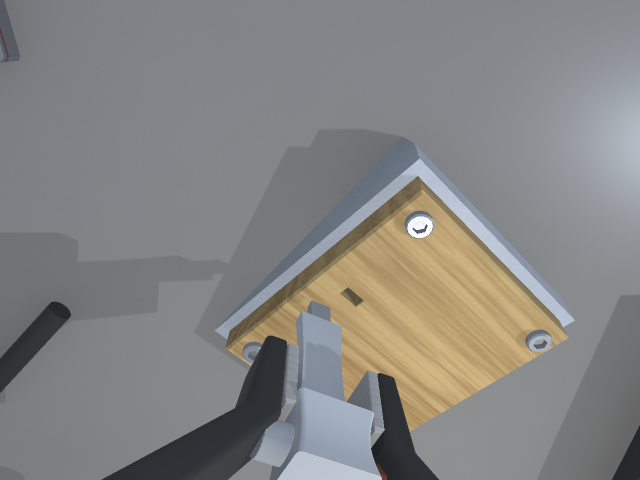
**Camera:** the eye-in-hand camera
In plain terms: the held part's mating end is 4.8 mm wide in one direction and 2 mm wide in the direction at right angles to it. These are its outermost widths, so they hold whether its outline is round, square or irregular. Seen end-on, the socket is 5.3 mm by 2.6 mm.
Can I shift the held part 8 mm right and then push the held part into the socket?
Not yet. Swing the held part's tail end 2.1° left, pivoting on its tip. Turn it 18.5° clockwise, as seen from its tail end. Then make that move, and push it straight in.
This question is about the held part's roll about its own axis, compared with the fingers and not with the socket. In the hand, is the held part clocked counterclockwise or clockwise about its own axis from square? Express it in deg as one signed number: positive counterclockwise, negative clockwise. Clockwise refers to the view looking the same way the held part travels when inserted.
-2.2
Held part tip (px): (318, 306)
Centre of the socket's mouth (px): (351, 297)
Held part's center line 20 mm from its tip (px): (319, 368)
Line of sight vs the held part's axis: 37.5°
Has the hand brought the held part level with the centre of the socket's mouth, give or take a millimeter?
No
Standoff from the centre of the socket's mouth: 4 mm
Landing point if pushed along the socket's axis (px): (319, 296)
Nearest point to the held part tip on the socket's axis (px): (352, 307)
